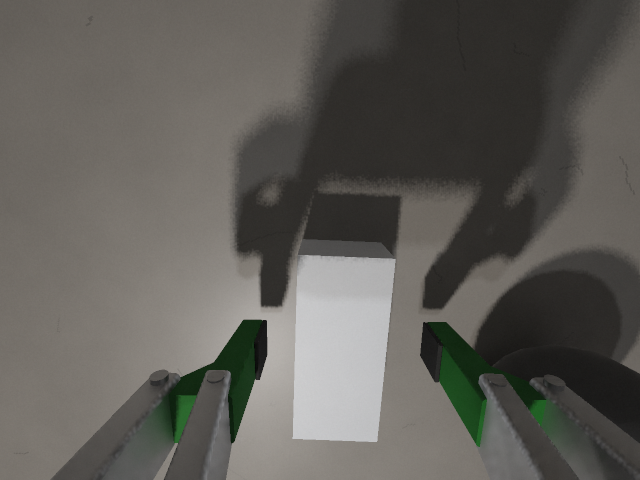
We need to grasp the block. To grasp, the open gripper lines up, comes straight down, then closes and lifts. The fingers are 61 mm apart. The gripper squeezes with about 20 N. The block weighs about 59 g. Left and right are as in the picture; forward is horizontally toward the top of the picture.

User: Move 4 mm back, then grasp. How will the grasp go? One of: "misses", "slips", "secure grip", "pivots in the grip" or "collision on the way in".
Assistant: secure grip

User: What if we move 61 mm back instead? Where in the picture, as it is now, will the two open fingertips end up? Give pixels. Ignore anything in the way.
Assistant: (272, 462) and (411, 464)
